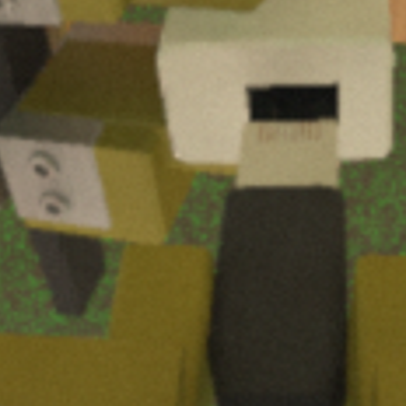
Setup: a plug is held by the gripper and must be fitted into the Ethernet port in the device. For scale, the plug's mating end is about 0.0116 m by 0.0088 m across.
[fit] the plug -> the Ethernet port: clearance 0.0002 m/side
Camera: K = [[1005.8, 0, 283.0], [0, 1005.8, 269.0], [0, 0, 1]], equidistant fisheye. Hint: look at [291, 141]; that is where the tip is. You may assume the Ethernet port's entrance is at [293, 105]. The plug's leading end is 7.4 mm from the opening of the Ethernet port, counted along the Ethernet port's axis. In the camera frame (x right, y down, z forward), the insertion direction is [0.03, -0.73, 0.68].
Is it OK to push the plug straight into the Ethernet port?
Yes. It's lined up and straight, so push it straight in.
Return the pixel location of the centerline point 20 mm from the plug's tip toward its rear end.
[285, 255]
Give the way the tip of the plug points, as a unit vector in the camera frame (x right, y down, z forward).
[0.04, -0.73, 0.69]
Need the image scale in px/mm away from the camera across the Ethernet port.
6.0
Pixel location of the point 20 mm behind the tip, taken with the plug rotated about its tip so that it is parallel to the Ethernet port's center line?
[286, 256]
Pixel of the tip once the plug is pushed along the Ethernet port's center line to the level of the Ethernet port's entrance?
[293, 105]
